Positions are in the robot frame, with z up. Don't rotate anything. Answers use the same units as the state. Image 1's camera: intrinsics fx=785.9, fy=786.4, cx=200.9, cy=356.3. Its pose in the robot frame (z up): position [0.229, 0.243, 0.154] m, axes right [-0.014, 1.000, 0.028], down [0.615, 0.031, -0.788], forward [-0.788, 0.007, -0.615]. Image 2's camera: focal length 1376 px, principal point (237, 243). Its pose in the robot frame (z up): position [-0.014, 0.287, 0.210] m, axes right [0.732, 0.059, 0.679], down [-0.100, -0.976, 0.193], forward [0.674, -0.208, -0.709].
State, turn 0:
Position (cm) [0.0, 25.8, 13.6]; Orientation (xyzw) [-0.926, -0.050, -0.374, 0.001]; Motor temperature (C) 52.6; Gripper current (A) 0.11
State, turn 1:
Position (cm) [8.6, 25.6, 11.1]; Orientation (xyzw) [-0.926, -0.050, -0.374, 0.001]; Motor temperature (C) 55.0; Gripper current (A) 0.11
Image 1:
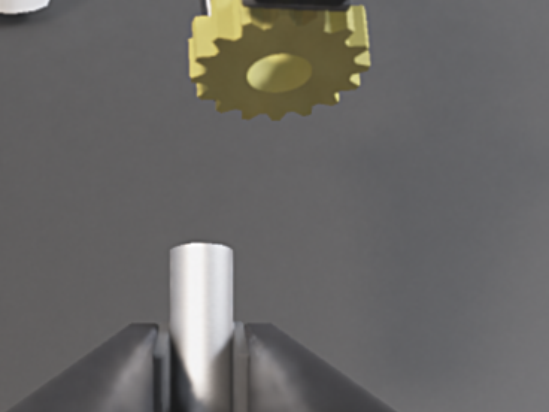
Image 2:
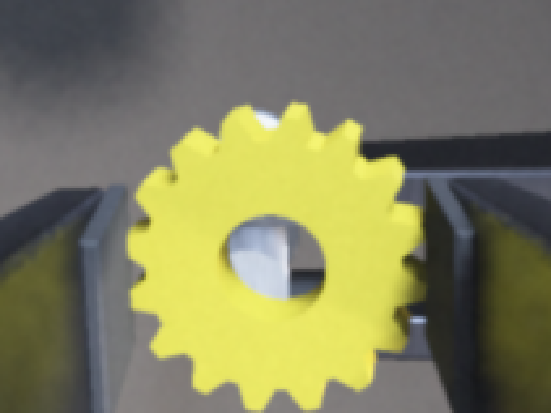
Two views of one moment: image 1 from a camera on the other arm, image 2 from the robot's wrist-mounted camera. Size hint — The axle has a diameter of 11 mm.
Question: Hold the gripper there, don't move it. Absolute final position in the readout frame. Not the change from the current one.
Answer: [8.6, 25.6, 11.1]
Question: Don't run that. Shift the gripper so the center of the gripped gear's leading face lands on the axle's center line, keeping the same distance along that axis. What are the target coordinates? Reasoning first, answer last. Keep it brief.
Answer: Now at [8.6, 25.6, 11.1]
Move by [-0.2, -1.4, -0.3]
x: 8.6 - 0.2 = 8.4
y: 25.6 - 1.4 = 24.2
z: 11.1 - 0.3 = 10.8
Answer: [8.4, 24.2, 10.8]
